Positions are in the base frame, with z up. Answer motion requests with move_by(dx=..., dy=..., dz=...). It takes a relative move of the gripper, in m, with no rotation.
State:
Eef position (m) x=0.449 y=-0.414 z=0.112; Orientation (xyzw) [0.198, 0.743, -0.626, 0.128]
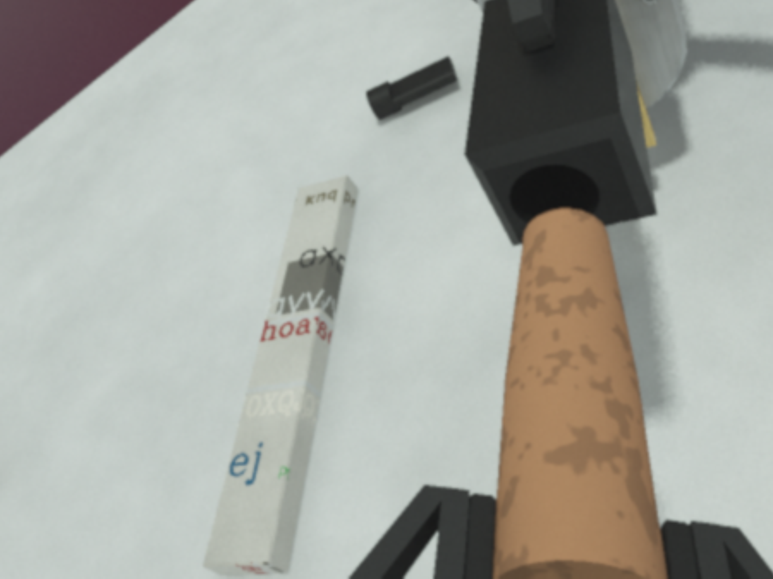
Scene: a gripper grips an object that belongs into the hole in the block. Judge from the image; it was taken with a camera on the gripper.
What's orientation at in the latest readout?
[0.198, 0.743, -0.626, 0.128]
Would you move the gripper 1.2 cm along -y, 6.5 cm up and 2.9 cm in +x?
move_by(dx=0.029, dy=-0.012, dz=0.065)
